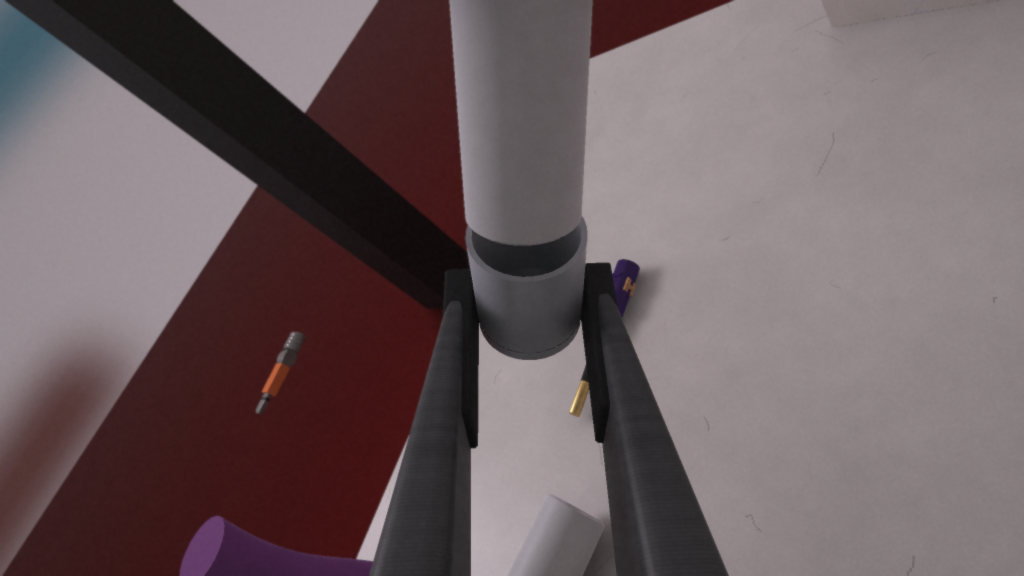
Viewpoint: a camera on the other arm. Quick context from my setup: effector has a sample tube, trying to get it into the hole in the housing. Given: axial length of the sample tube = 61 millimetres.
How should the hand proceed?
Swing the sample tube's tail end 18° nearer to the camera, pivoting on its tip. Move the sample tube 7.5 mm further from the camera. Then push it straight in.
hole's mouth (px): (526, 233)
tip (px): (523, 218)
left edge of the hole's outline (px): (471, 235)
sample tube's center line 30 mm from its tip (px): (521, 55)
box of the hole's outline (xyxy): [471, 194, 581, 276]
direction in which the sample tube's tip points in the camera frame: [0.02, 0.82, 0.58]
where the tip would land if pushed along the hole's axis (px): (525, 260)
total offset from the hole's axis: 7.6 mm
